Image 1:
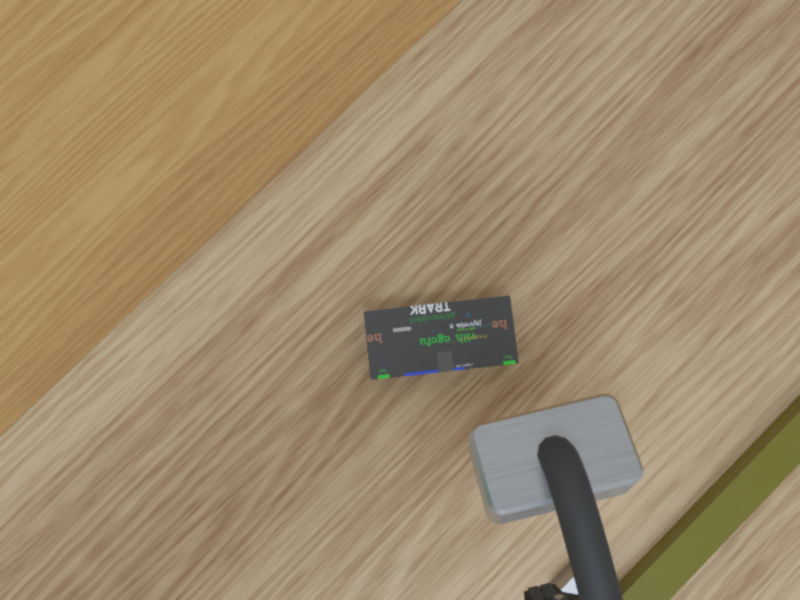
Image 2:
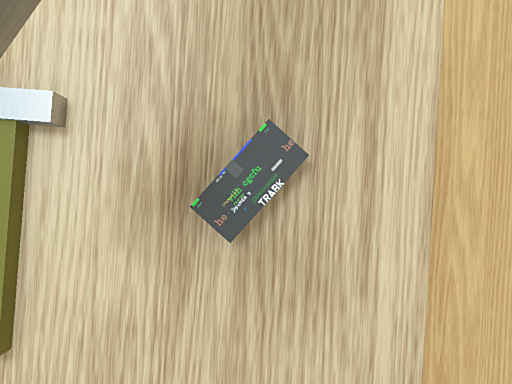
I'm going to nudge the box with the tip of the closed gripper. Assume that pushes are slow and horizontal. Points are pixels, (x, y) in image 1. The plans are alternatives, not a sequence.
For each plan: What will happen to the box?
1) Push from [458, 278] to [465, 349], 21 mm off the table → It slides, and turns clockwise by about 35° (seen from above).
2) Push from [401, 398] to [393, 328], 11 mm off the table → It slides, and turns clockwise by about 40° (seen from above).
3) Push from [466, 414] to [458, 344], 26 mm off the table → It slides, and turns counterclockwise by about 20° (seen from above).
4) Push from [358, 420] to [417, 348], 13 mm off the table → It slides, and turns clockwise by about 15° (seen from above).
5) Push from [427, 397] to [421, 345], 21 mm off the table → It slides, and turns clockwise by about 20° (seen from above).
